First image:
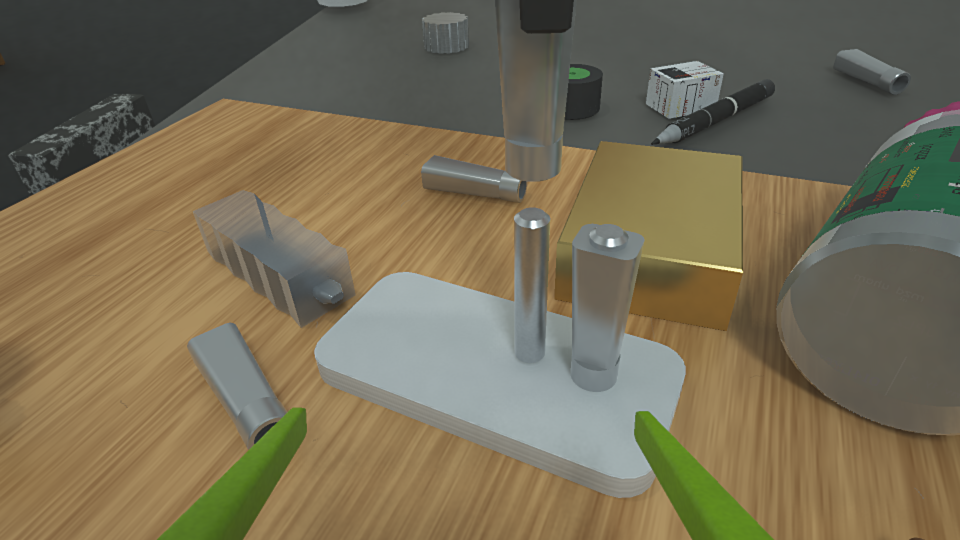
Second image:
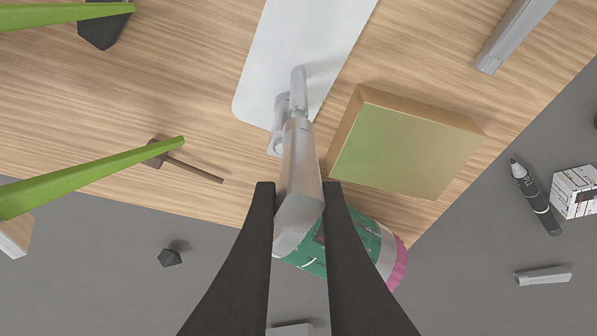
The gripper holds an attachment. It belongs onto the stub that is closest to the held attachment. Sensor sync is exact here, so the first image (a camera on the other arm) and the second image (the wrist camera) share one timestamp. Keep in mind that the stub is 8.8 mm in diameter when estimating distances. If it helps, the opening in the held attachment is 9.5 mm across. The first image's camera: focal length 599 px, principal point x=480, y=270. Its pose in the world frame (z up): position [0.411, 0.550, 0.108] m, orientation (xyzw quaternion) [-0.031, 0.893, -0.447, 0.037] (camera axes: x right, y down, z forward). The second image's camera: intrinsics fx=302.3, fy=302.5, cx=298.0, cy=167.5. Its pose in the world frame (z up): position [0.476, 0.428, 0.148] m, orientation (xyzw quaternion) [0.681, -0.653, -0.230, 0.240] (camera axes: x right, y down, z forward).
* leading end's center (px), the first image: x=533, y=168
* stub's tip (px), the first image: x=532, y=214
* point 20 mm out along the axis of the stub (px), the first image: x=533, y=137
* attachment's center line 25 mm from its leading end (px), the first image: x=534, y=59
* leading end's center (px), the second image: x=298, y=130
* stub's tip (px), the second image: x=298, y=115
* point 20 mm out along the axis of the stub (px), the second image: x=298, y=141
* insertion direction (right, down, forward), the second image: [0.00, -0.63, 0.78]
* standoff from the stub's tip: 12.2 mm
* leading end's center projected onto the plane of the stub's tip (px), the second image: x=298, y=115
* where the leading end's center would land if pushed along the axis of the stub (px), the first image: x=532, y=214
